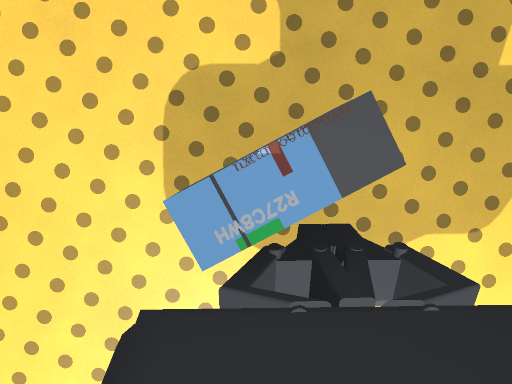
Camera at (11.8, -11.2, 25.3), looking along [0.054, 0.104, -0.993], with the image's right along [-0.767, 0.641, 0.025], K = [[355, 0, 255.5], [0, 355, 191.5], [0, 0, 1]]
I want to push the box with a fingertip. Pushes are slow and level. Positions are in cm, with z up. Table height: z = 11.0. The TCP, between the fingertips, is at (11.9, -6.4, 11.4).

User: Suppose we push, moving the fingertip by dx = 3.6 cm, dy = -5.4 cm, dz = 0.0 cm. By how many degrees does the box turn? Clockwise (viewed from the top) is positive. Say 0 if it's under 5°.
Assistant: 34

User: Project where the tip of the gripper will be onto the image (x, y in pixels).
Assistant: (164, 200)

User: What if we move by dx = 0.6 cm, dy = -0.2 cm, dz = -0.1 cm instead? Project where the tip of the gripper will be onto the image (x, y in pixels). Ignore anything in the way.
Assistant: (308, 250)

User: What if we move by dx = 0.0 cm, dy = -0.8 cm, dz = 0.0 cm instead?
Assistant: (310, 230)
